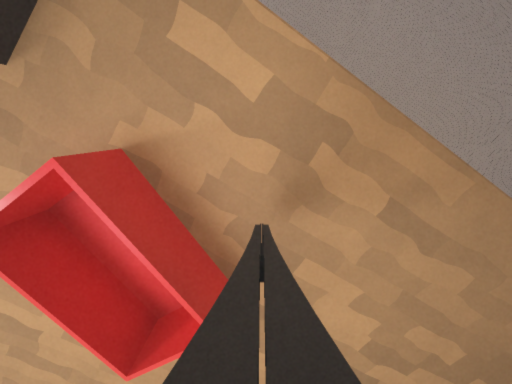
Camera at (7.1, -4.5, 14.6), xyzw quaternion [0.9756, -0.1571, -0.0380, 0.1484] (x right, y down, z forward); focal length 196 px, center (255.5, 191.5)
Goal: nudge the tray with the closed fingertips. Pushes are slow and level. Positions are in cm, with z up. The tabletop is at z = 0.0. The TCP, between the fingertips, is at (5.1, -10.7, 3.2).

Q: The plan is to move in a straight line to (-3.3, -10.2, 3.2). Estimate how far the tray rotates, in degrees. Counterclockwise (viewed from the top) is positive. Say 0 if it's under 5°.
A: 0

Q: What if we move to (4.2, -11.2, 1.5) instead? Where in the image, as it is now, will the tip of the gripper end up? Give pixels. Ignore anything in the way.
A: (251, 232)

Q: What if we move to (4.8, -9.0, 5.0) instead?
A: (246, 226)

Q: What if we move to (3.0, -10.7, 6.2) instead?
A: (223, 273)

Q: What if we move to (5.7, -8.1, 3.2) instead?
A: (257, 196)
